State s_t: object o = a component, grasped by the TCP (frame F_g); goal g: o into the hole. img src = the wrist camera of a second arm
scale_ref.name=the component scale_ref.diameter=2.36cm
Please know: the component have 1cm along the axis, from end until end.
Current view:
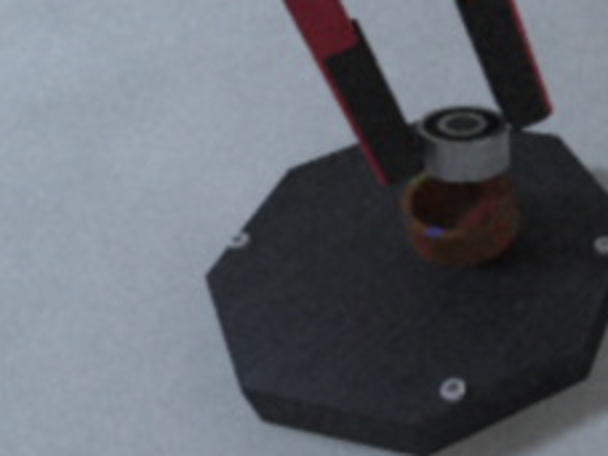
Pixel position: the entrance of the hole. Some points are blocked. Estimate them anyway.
(456, 196)
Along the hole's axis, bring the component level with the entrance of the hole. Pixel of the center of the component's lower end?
(473, 189)
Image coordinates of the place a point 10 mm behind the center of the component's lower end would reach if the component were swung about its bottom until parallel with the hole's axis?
(457, 129)
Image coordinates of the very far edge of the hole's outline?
(449, 169)
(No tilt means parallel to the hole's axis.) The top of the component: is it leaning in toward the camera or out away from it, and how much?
Out away from the camera, 9 degrees
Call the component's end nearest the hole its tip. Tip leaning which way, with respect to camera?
Toward the camera.
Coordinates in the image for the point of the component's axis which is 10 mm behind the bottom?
(462, 125)
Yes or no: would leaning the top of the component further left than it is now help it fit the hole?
yes
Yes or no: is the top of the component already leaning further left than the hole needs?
no
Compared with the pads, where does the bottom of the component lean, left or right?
Left
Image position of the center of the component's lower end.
(465, 159)
